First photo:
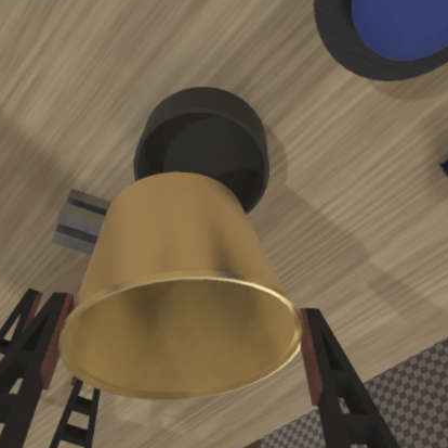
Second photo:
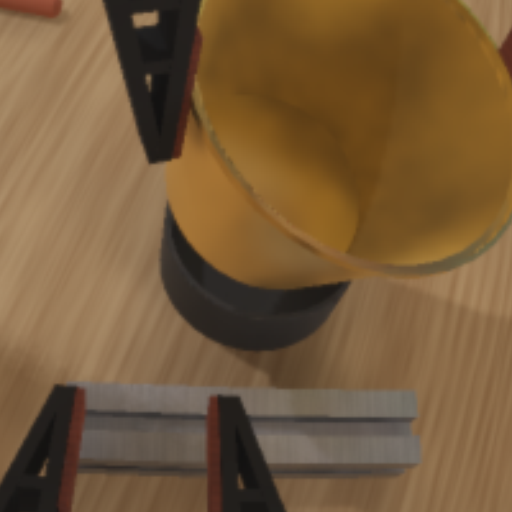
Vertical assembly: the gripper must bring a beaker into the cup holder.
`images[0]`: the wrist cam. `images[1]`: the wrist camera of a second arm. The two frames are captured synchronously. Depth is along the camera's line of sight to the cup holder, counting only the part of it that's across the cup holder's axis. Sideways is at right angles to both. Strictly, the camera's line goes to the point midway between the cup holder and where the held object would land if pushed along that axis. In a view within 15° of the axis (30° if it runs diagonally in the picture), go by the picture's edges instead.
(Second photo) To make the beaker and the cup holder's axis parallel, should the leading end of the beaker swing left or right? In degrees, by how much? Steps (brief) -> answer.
Leading end at (267, 186)
50 mm back along its center line: (371, 87)
If it were straight, that would be at (314, 46)
The difference has a component of 67.1 px right
At about 5.38 px/mm, that's 67.1 / 5.38 = 12.5 mm
Its rear end leans asin(12.5 / 50) = 14° that way, so its leading end points left
Final answer: Right, 14 degrees
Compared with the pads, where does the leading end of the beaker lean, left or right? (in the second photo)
Left
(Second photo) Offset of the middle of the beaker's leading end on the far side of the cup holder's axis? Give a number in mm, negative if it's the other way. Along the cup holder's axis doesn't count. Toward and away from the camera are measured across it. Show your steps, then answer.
The second photo: leading end at (267, 186), cup holder at (266, 225)
The first photo: leading end at (175, 224), cup holder at (200, 173)
Let g be the gap along the axis, d the offset away from the second photo's camera, and s the offset to the right in the second photo
s ≈ -3.0 mm
In the second photo it looks 8.8 mm out along the axis: 0.52 g + 0.86 d + 0.01 s = 8.8
In the first photo it looks 19.7 mm out along the axis: 0.49 g - 0.72 d + 0.49 s = 19.7
Solving: g = 30.9 mm, d = -8.4 mm
Final answer: -8.4
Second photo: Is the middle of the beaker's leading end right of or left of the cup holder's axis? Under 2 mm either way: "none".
Left
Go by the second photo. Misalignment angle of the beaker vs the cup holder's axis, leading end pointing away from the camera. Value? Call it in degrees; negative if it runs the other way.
4
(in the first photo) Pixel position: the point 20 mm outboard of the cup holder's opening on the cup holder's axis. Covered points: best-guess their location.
(197, 199)
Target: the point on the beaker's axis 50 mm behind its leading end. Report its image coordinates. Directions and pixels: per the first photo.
(183, 344)
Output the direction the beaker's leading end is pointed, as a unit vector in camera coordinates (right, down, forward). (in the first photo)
[-0.08, -0.74, 0.66]
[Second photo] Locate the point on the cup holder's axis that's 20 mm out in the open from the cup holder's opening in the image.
(280, 187)
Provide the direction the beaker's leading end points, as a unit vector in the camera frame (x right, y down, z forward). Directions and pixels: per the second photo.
[-0.27, 0.27, 0.92]
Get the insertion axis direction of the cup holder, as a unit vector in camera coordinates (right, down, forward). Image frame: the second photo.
[-0.07, 0.42, 0.90]
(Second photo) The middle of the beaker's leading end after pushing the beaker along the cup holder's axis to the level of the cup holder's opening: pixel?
(247, 246)
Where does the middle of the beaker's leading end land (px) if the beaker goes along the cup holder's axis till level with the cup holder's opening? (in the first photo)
(182, 182)
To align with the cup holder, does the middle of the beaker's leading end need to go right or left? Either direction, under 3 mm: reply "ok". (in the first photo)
Right
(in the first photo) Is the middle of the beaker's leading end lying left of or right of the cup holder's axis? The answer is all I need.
Left
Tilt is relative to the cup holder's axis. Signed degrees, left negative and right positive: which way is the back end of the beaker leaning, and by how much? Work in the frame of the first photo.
+10°
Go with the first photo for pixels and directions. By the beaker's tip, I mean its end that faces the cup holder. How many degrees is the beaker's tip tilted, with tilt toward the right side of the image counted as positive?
-10°
